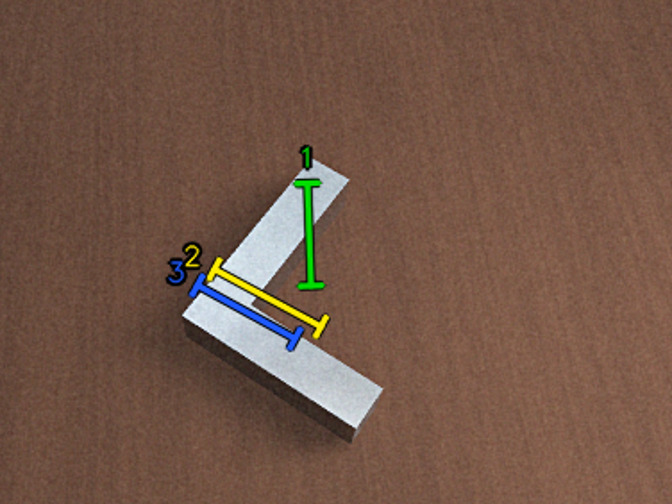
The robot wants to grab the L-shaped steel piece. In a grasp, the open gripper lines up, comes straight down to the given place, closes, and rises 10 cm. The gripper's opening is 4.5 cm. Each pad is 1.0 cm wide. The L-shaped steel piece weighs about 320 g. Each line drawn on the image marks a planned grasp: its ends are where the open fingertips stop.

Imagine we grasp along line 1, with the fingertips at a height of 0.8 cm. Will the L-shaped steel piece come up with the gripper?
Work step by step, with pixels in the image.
Open fingertips: (307, 183) and (311, 285)
Way in: a finger hits the L-shaped steel piece at (303, 168).
Answer: No.
